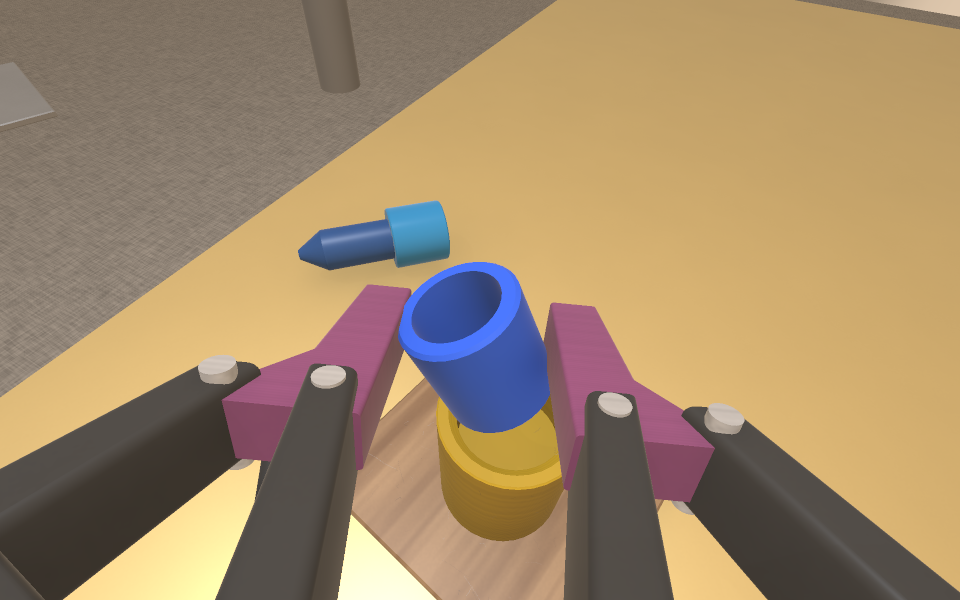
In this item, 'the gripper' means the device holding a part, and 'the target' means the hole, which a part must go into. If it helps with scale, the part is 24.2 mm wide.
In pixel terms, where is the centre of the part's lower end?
(499,382)

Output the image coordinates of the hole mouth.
(512,411)

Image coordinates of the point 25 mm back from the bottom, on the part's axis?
(455,305)

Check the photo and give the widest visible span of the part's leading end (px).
111 px

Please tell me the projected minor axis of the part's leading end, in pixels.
87 px

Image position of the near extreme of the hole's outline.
(504,465)

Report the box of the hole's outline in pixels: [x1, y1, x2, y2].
[456, 364, 568, 466]

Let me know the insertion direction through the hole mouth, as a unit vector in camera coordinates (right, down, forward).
[-0.04, 0.64, 0.77]

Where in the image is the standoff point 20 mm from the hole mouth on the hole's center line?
(522,363)

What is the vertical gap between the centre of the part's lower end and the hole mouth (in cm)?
0.97 cm

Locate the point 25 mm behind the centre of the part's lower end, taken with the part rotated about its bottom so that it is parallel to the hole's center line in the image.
(509,307)

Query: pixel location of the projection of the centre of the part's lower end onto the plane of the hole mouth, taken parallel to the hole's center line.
(496,404)

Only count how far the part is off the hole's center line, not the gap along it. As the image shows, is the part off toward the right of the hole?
No

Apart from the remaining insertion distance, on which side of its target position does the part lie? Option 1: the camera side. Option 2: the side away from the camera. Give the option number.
2

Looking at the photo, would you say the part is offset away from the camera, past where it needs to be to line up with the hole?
Yes

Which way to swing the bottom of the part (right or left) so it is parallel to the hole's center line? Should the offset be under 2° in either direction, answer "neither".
Left
